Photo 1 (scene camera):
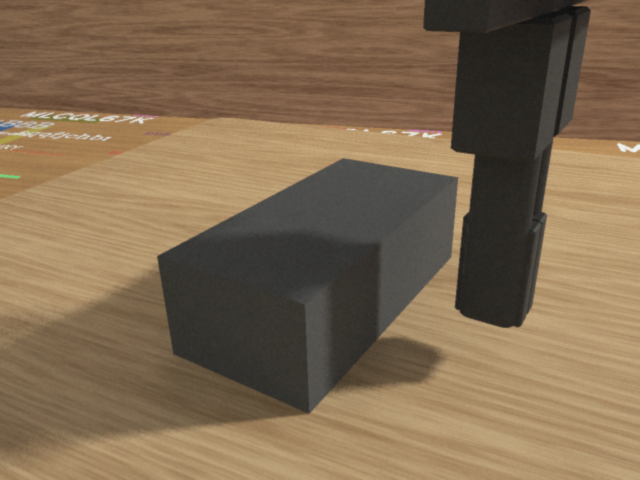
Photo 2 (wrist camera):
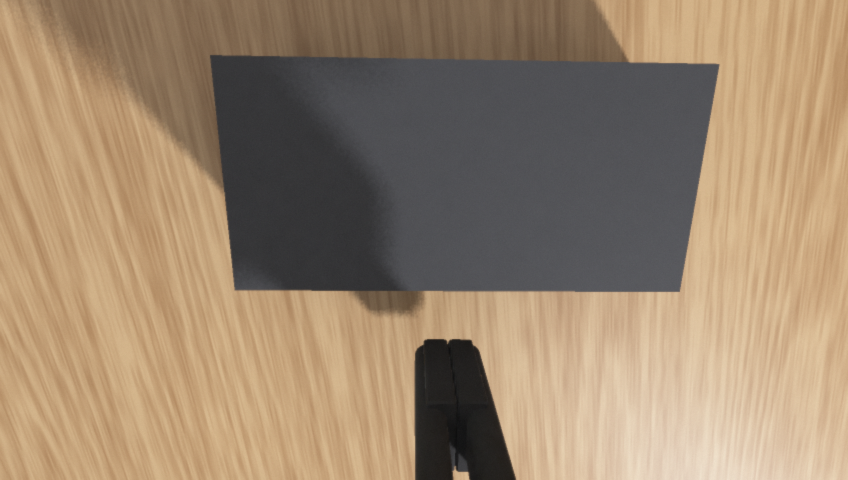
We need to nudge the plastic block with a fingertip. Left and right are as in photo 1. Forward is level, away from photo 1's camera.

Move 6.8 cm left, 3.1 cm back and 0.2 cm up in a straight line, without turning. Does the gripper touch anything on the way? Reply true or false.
true
